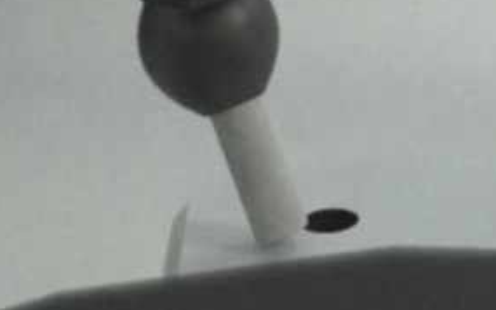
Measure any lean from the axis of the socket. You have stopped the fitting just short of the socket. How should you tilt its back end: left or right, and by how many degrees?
Right, 17°
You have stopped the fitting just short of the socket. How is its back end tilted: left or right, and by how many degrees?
Left, 17°
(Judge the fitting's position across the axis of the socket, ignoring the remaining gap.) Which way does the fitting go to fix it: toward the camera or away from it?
Away from the camera, 3.1 mm.
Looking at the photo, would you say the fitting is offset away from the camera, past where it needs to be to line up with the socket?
No
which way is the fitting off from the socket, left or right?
left
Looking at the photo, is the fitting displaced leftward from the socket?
Yes
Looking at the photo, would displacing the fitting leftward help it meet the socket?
No
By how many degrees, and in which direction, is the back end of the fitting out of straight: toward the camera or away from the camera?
12°, away from the camera
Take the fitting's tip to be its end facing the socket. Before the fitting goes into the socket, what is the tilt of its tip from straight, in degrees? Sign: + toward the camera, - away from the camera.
+12°
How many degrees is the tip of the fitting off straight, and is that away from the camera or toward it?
12°, toward the camera
